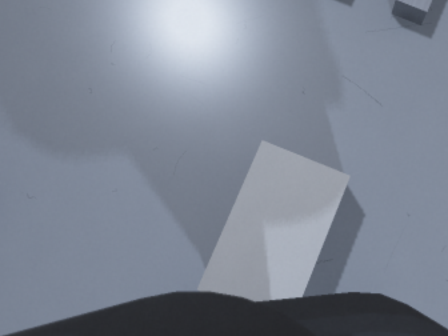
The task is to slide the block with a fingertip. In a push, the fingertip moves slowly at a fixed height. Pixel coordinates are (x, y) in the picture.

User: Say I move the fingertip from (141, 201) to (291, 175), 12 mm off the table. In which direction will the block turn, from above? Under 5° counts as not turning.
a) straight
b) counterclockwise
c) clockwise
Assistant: c

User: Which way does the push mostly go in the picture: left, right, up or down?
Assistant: right
